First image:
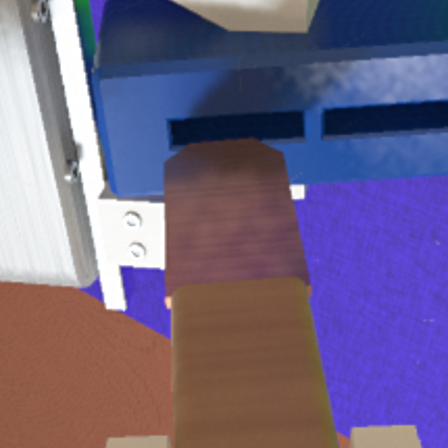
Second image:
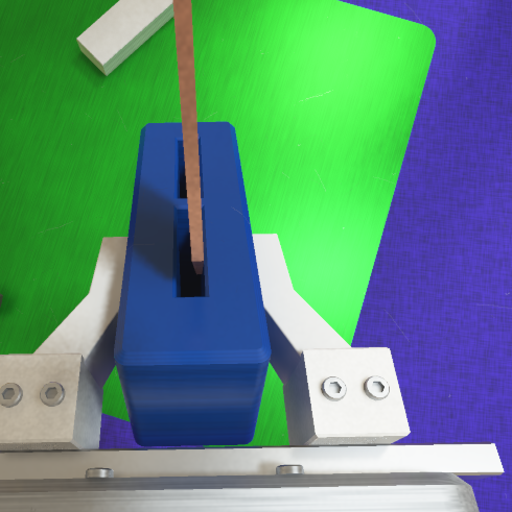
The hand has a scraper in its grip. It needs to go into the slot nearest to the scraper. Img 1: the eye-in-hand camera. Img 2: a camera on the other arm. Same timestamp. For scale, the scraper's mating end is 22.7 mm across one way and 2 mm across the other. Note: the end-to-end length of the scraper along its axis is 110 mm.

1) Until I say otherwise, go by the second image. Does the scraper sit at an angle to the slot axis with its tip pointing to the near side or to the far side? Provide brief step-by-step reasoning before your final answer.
If it were straight, the scraper would be seen about 47° from end-on
It's seen about 49° from end-on
Its rear end leans 49 - 47 = 2° to the far side, so its tip points to the near side
Answer: near side
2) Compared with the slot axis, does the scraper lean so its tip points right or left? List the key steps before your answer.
Tip at [198, 252]
30 mm back along its center line: [189, 99]
If it were straight, that would be at [198, 102]
The difference has a component of 8.7 px left
At about 6.81 px/mm, that's 8.7 / 6.81 = 1.3 mm
Its rear end leans asin(1.3 / 30) = 2° that way, so its tip points right
Answer: right
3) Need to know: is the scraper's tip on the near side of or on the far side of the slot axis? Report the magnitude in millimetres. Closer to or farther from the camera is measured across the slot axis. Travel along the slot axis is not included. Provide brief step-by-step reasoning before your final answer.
The second image: tip at [198, 252], slot at [189, 246]
The first image: tip at [221, 143], slot at [238, 130]
Let g be the gap along the axis, d the offset away from the second image's camera, and s the offset to the right in the second image
s ≈ 1.7 mm
In the second image it looks -1.3 mm out along the axis: 0.74 g + 0.67 d - 0.01 s = -1.3
In the first image it looks -3.4 mm across the axis (right is positive): 1.0 d - 0.02 s = -3.4
Solving: g = 1.3 mm, d = -3.4 mm
Answer: 3.4 mm to the near side
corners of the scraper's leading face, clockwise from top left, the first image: [189, 143], [252, 138], [252, 143], [190, 148]
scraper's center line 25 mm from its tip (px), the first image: [228, 207]
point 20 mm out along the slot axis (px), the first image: [241, 184]
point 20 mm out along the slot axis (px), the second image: [188, 159]
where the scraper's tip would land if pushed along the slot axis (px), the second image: [198, 257]
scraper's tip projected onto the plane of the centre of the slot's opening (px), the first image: [221, 139]
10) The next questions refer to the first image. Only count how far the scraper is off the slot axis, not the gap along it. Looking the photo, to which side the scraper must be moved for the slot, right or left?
Right
